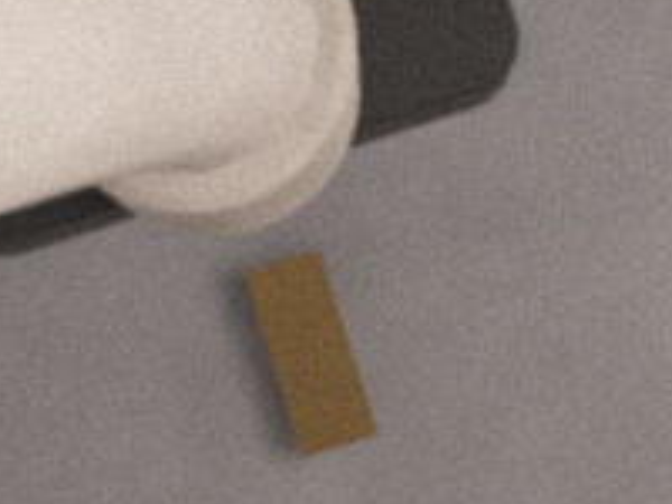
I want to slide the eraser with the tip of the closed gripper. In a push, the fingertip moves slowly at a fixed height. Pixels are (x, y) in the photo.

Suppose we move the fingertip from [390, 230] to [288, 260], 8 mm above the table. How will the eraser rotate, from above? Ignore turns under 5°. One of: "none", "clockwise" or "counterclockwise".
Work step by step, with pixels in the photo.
In the photo, it goes mostly left.
The center of mass is at [312, 353].
The push's line passes above the center of mass.
Pushing left, above the center of mass, turns it counterclockwise.
Answer: counterclockwise
